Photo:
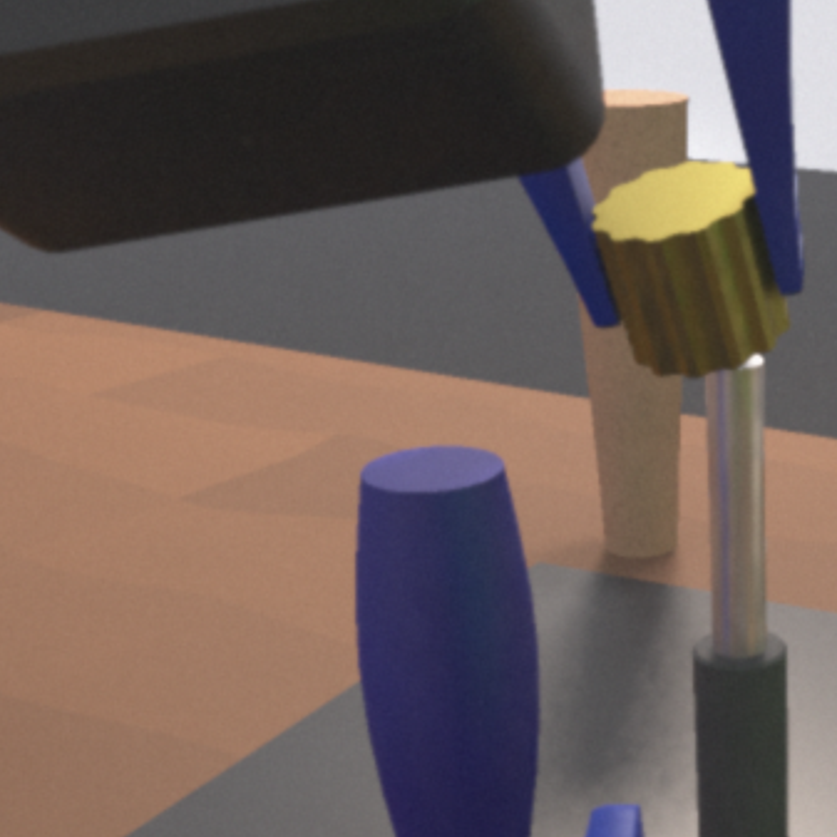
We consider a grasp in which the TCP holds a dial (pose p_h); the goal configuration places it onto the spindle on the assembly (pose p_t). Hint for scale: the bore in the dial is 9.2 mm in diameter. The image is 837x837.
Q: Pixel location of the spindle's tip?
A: (733,360)

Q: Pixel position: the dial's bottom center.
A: (711,334)

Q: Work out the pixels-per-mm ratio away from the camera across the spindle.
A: 1.8

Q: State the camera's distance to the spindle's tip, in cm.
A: 25.5 cm

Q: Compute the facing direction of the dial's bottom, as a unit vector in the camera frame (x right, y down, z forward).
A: [0.19, 0.80, 0.57]

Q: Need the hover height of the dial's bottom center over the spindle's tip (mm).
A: 4.1 mm

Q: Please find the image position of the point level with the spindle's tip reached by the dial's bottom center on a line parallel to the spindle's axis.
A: (712,360)

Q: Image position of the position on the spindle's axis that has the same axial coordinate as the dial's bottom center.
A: (733,334)

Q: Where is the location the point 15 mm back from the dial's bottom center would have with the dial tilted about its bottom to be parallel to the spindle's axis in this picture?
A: (709,236)

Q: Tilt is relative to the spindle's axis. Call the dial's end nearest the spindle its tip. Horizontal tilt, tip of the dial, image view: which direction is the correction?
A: Left

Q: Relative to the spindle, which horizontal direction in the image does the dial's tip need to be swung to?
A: Left

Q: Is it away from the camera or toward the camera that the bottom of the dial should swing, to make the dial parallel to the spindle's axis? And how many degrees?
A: Toward, 14°
